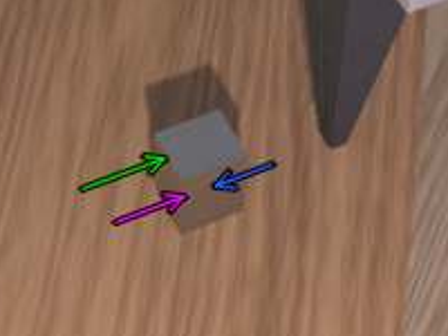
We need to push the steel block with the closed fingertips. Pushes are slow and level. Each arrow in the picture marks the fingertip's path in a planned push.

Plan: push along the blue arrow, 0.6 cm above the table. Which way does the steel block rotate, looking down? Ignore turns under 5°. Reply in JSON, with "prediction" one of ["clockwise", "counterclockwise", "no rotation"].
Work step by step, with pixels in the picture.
The push goes from [273, 164] to [215, 186].
In the picture, it goes mostly left.
The center of mass is at [199, 172]. Projected to the push's height, it's at [199, 190].
The push's line passes through the center of mass.
Pushing left, through the center of mass, slides it with almost no turn.
Answer: {"prediction": "no rotation"}
